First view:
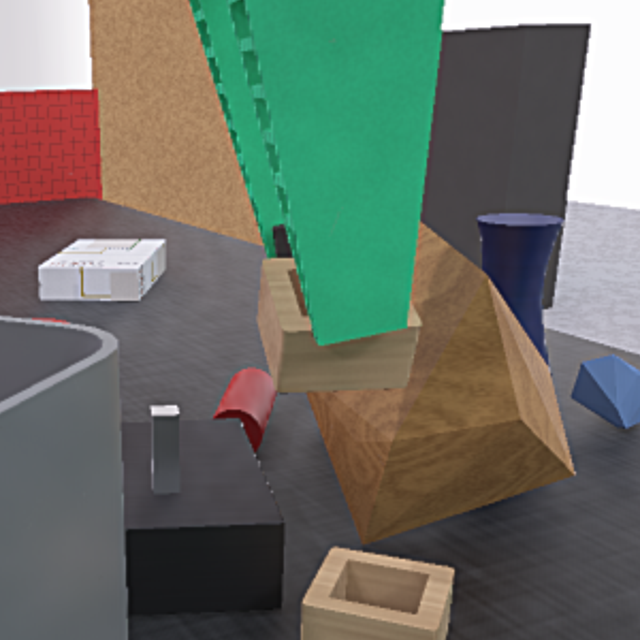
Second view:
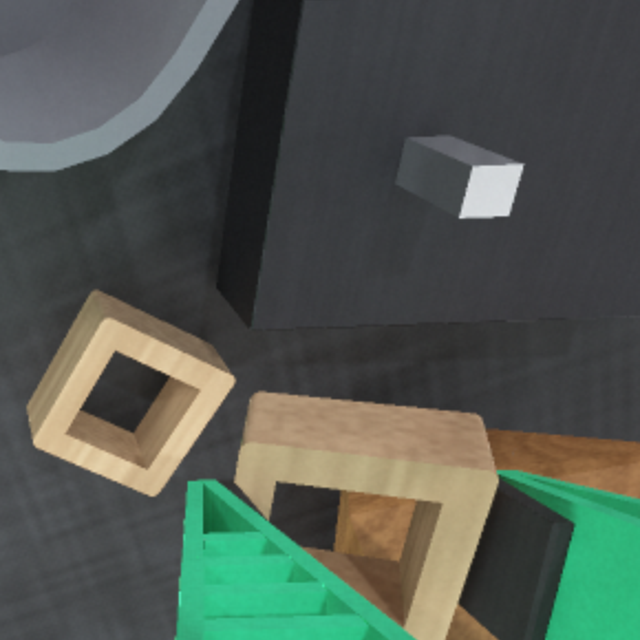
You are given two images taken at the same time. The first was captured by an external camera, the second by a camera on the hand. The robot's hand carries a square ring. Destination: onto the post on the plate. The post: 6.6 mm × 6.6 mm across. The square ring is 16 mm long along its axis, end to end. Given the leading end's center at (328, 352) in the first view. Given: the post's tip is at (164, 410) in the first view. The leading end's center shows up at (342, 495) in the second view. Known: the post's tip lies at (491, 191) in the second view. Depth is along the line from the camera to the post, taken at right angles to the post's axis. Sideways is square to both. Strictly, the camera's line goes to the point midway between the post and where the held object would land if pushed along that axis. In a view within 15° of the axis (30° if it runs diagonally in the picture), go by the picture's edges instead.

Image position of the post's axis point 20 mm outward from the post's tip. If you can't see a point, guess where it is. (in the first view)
(163, 331)
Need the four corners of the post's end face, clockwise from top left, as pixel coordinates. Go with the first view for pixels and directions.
(150, 406), (176, 405), (179, 414), (152, 415)
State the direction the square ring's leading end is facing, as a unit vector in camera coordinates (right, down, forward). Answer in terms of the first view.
[0.02, 0.75, 0.67]
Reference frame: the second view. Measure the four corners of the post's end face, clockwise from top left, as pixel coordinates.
(473, 166), (524, 164), (508, 216), (459, 218)
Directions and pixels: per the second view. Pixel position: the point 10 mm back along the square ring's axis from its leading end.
(341, 532)
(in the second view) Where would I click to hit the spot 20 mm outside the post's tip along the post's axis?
(577, 231)
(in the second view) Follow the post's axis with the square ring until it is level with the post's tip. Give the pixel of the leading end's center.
(297, 433)
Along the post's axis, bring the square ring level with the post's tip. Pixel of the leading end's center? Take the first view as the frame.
(324, 432)
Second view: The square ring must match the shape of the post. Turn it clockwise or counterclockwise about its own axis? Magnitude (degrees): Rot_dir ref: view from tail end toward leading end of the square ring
0°
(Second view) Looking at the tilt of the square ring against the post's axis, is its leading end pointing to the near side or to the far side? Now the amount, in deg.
16° to the far side
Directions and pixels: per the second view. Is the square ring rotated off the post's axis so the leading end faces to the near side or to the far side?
far side
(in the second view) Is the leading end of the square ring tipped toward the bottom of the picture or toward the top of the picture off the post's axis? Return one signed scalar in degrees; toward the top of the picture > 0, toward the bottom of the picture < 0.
12
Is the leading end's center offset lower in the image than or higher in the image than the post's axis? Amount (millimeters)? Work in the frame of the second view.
40 mm lower
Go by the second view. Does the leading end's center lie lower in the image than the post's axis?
yes
